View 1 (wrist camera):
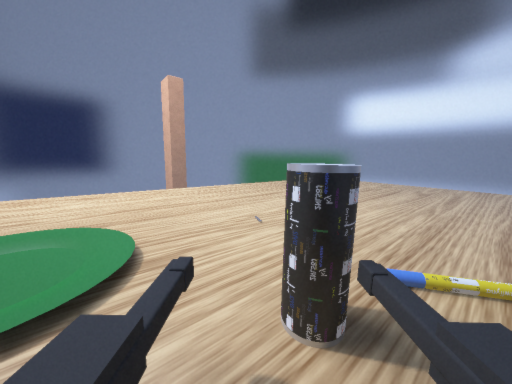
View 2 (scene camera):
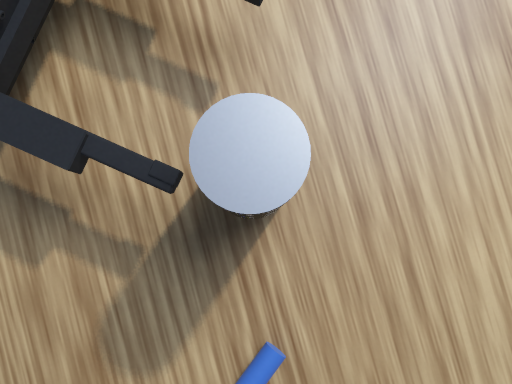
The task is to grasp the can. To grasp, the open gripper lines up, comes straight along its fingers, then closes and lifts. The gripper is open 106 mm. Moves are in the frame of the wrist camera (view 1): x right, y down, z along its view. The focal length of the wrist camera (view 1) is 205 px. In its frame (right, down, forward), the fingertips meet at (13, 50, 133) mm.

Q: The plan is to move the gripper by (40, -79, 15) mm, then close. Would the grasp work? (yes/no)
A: no

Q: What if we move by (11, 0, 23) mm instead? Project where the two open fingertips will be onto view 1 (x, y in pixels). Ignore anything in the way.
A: (217, 255) and (356, 258)

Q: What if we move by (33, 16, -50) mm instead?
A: (239, 350) and (501, 356)

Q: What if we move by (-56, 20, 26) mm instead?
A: (132, 280) and (269, 283)

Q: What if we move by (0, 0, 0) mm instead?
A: (194, 267) and (358, 270)

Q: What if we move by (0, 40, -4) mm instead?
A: (192, 331) and (360, 335)

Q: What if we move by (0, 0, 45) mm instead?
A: (209, 248) and (331, 250)

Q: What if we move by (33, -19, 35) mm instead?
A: (246, 228) and (376, 230)
